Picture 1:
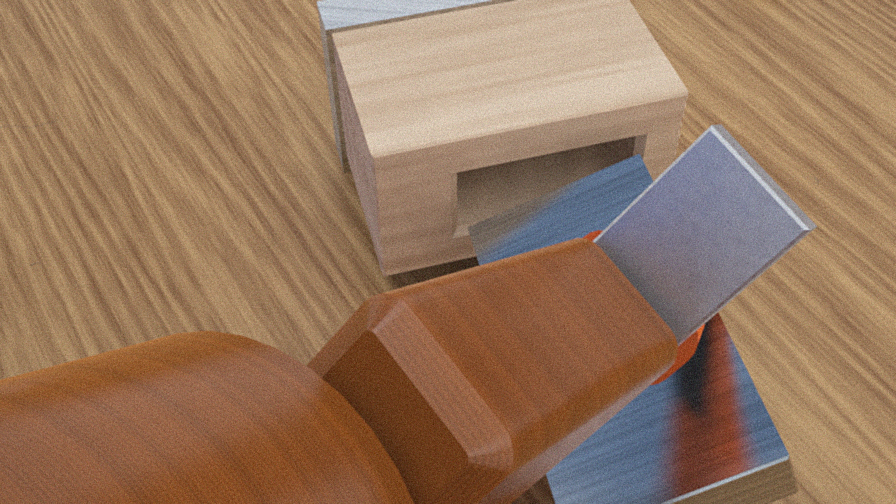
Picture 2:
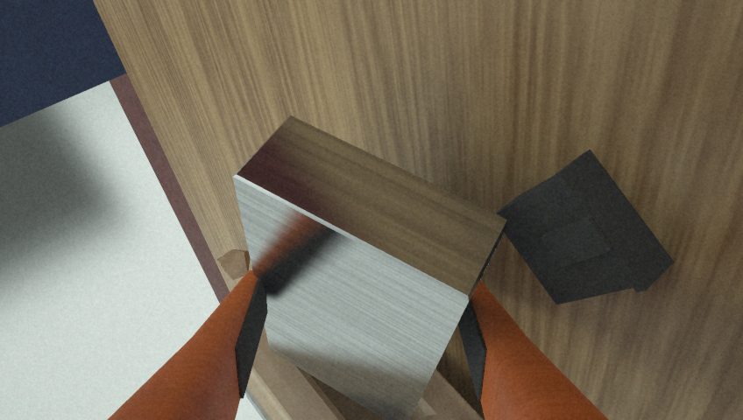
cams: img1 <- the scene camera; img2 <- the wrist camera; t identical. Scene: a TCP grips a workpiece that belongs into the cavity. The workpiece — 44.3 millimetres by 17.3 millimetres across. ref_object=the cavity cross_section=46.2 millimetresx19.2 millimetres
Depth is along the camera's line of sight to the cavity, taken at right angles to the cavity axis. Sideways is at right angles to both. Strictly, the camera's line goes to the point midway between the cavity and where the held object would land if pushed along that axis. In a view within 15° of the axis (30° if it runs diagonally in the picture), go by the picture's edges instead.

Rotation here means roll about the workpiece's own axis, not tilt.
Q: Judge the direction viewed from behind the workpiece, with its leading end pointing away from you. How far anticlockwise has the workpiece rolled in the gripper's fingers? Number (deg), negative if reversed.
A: -29.6

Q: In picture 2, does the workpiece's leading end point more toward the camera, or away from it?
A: Away
